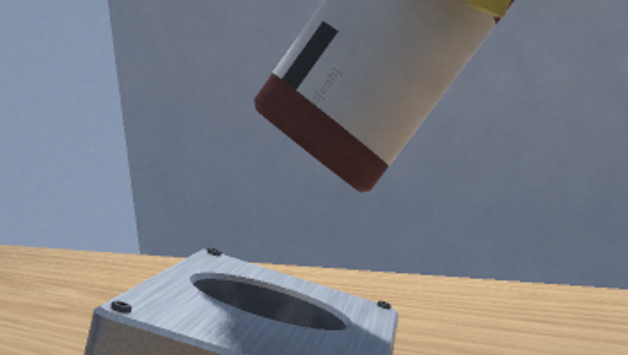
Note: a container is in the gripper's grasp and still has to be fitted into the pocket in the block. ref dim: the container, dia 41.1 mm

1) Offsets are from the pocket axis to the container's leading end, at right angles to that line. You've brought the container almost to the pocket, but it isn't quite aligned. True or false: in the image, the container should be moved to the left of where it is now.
False

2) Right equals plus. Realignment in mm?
1.4 mm

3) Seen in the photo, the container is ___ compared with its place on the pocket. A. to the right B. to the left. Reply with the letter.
B

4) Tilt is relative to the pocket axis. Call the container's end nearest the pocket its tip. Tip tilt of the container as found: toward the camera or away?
As found, the tip is tilted 2.3° toward the camera.

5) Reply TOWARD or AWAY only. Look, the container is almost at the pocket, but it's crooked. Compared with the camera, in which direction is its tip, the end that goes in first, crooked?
TOWARD

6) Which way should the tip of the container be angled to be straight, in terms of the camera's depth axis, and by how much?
Away from the camera, 2.3°

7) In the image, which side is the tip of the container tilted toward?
Left

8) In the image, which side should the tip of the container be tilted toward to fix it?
Right

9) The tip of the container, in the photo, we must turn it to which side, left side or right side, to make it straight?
right

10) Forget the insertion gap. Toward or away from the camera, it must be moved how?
Toward the camera

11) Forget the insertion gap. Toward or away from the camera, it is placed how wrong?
Too far away from the camera

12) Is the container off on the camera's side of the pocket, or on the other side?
the other side
